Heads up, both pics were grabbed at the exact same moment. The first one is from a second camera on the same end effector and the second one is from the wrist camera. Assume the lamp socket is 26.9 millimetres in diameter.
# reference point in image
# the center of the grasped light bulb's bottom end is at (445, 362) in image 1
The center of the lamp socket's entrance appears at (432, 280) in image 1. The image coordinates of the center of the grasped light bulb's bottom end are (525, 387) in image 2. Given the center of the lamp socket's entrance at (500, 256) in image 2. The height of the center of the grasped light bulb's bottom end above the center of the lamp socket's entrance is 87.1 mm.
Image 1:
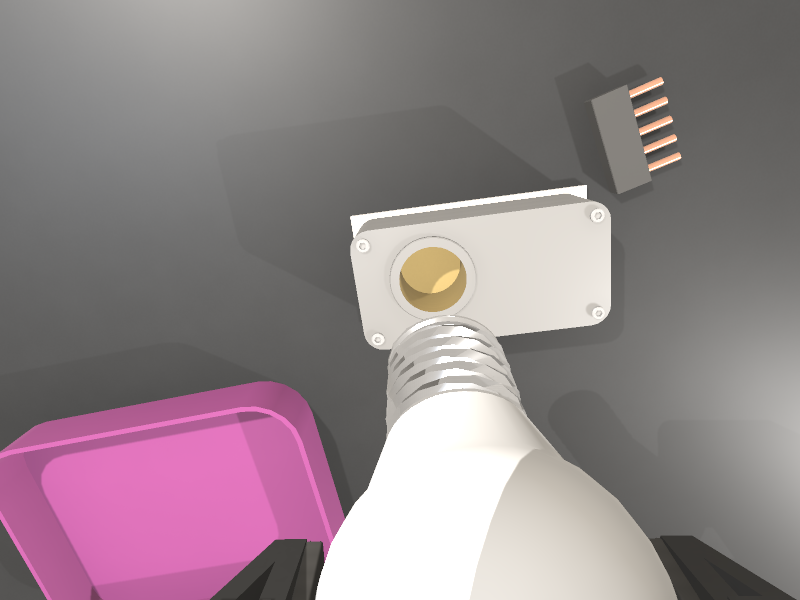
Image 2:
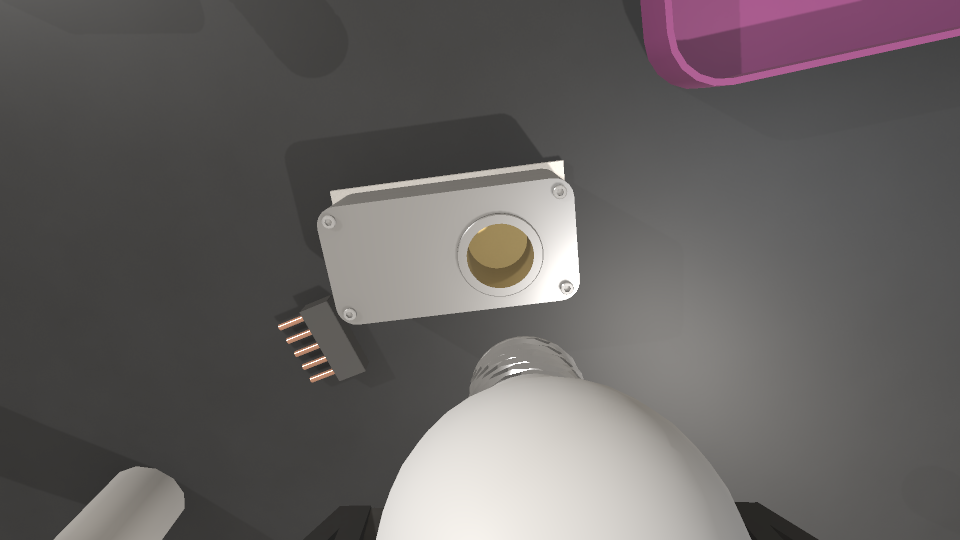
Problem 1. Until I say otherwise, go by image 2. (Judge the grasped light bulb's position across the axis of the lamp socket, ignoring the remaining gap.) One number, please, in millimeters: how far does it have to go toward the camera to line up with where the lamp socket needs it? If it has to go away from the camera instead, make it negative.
+5.5 mm
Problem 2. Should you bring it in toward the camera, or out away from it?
In toward the camera
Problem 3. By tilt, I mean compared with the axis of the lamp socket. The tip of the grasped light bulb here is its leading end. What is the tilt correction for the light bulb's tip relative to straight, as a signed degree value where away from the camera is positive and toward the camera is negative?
-11°
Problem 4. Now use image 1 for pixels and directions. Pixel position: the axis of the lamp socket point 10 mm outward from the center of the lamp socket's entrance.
(434, 287)
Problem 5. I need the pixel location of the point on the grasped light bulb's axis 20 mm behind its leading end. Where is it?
(456, 426)
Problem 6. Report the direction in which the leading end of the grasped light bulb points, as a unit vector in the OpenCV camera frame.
[-0.03, -0.48, 0.88]
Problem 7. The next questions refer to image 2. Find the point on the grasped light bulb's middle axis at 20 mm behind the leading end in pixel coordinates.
(532, 428)
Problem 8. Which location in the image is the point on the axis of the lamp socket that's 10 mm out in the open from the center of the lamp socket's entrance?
(501, 264)
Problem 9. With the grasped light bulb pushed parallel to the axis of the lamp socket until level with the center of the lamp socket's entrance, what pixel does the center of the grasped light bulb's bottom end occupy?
(503, 269)
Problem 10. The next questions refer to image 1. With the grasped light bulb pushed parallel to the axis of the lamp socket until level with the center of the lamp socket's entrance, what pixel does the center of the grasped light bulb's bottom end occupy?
(429, 267)
